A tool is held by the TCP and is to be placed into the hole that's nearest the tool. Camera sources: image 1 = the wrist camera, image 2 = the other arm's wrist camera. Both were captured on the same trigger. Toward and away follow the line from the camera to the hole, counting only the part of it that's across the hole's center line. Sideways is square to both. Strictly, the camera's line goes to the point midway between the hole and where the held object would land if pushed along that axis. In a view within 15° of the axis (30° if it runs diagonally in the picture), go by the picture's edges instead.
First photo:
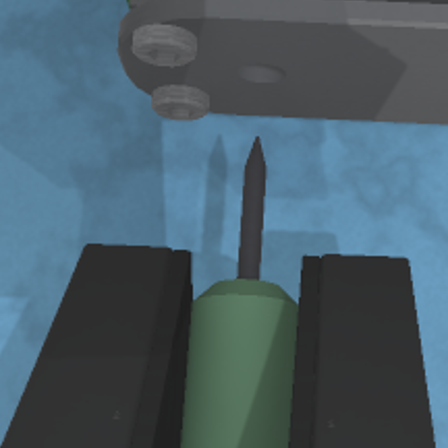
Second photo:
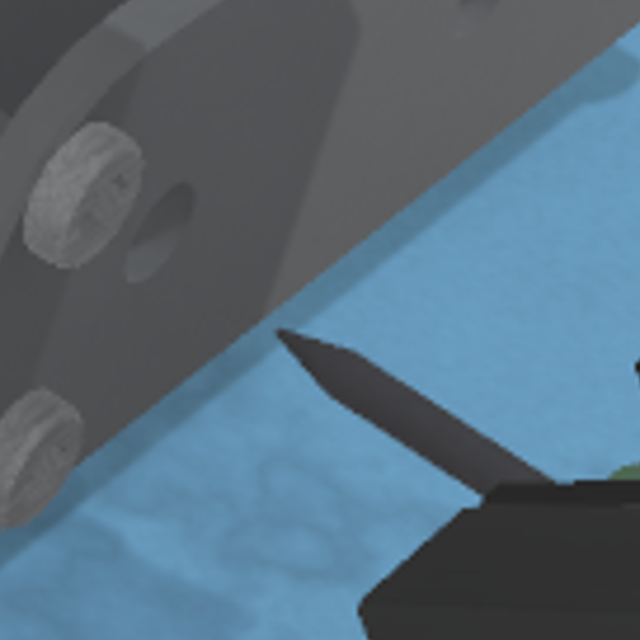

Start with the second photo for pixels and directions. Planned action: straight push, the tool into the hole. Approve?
Yes. It's lined up and straight, so guide it straight in.
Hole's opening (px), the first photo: (262, 73)
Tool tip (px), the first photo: (257, 136)
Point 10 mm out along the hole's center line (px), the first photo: (256, 163)
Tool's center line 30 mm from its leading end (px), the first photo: (238, 427)
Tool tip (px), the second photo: (276, 331)
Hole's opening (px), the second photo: (160, 232)
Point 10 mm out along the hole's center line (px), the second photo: (345, 351)
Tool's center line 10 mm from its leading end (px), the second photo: (467, 455)
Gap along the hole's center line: 6.7 mm
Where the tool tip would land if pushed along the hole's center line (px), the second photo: (154, 252)
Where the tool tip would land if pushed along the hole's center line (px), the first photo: (261, 77)
